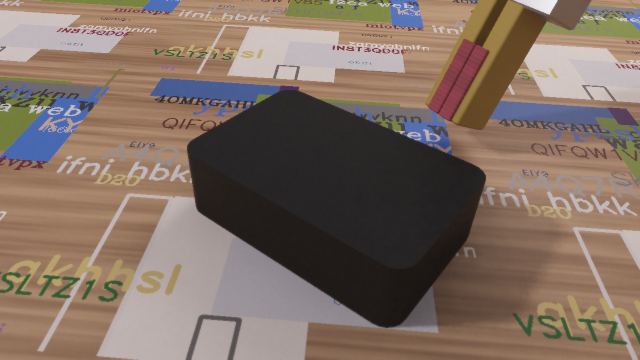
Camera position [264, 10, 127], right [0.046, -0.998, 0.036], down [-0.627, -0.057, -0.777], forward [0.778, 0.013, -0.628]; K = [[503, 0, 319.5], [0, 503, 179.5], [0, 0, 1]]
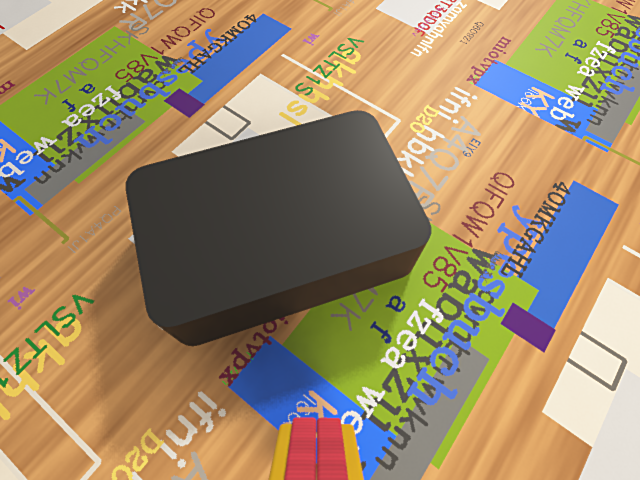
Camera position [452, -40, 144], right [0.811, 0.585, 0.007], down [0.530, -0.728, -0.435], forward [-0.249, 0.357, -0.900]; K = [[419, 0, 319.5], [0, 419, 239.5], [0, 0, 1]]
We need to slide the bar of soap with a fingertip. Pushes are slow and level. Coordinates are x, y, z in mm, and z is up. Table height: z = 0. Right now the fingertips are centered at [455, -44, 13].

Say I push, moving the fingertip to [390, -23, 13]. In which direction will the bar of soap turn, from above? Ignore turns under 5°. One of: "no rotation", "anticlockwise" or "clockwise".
clockwise

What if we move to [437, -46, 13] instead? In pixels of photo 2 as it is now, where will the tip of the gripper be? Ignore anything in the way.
[261, 424]

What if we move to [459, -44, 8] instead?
[327, 466]
